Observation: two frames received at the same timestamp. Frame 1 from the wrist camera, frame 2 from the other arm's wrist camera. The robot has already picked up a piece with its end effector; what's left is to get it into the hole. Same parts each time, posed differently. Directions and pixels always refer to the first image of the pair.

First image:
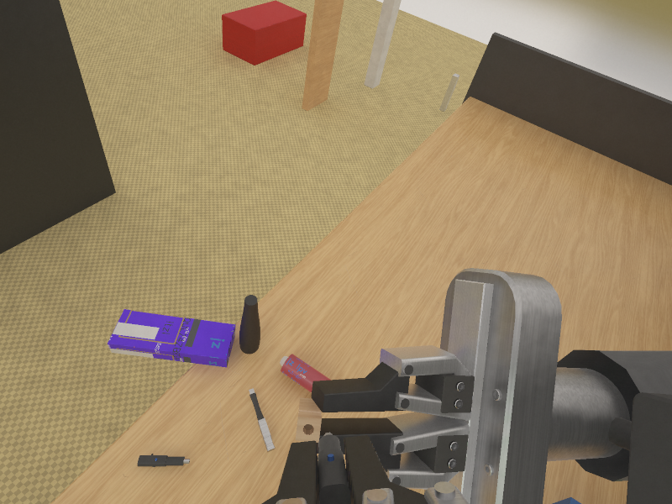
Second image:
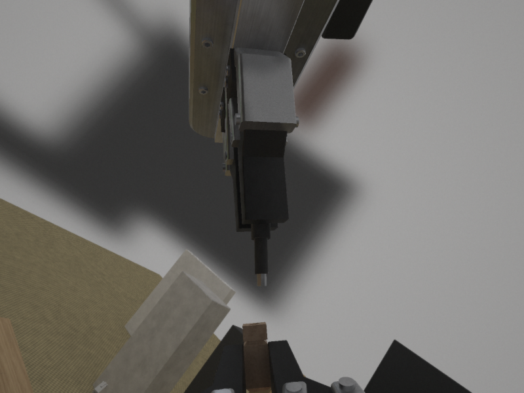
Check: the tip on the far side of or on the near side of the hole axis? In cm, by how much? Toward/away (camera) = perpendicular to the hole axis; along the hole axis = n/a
near side, 0.3 cm
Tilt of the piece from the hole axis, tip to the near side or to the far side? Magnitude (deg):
far side, 3 degrees
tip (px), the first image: (328, 437)
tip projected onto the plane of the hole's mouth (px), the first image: (327, 421)

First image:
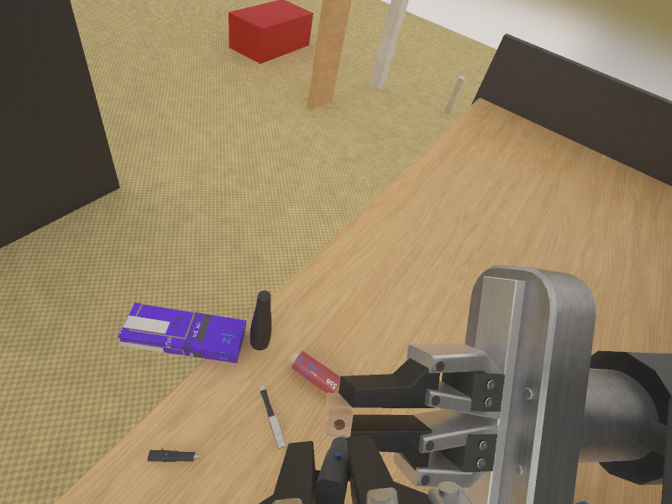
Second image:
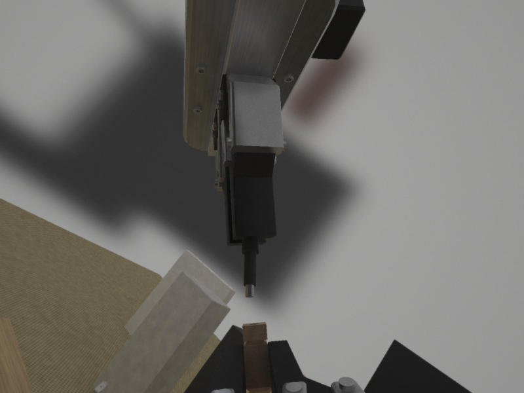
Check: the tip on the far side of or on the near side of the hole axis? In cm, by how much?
far side, 0.1 cm
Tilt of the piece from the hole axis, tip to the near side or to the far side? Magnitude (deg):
far side, 7 degrees
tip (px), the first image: (343, 440)
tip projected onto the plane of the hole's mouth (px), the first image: (341, 428)

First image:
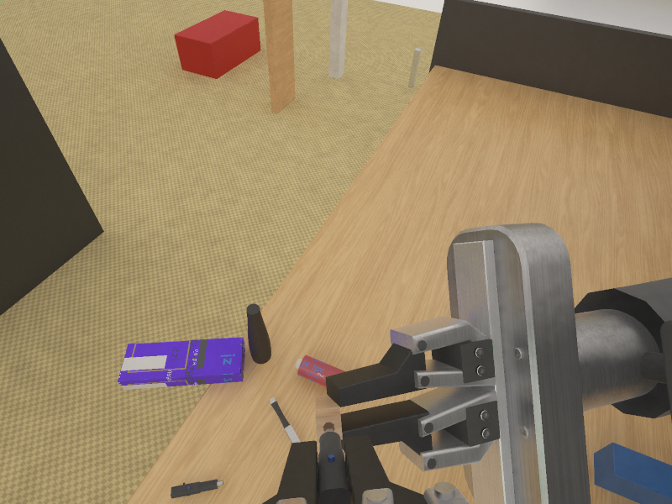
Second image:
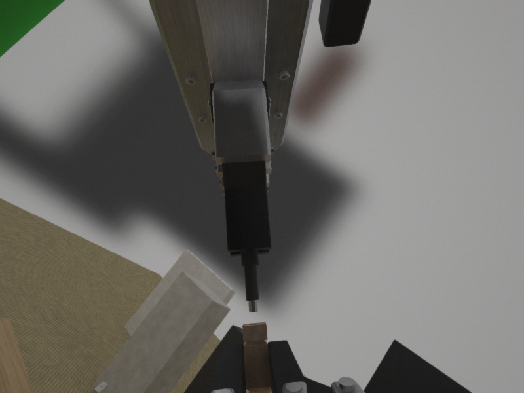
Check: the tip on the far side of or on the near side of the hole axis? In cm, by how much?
0.0 cm
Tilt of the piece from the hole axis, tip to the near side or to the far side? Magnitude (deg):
0 degrees
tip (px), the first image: (329, 433)
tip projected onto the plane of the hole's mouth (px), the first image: (329, 428)

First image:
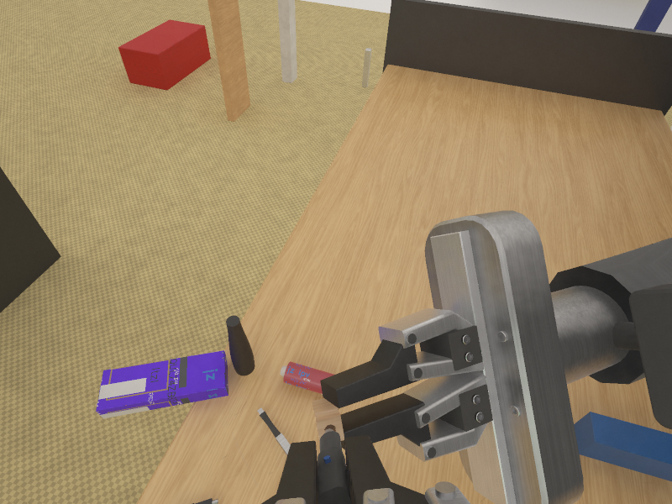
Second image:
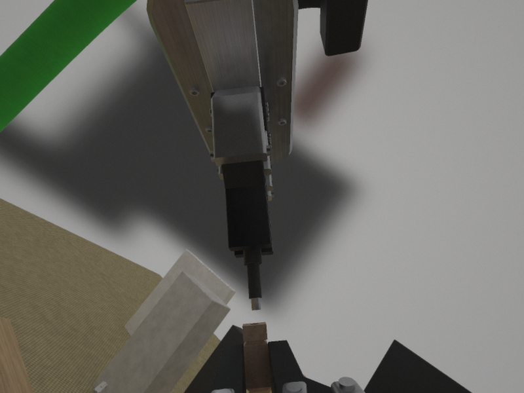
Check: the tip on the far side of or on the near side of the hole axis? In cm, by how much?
near side, 0.1 cm
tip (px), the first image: (329, 433)
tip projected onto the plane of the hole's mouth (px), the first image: (327, 427)

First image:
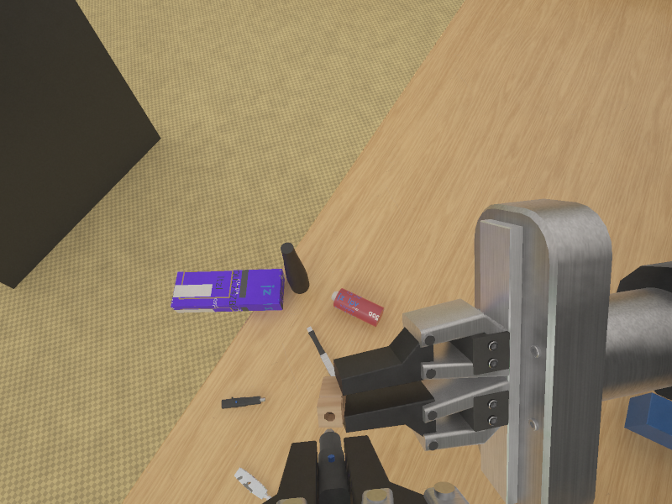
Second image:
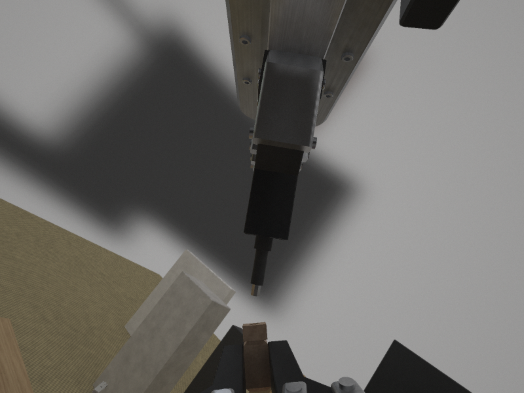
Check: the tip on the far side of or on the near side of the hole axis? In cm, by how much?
near side, 0.1 cm
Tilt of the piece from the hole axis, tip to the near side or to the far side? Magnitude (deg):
far side, 15 degrees
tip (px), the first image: (329, 433)
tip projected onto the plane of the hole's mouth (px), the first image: (332, 414)
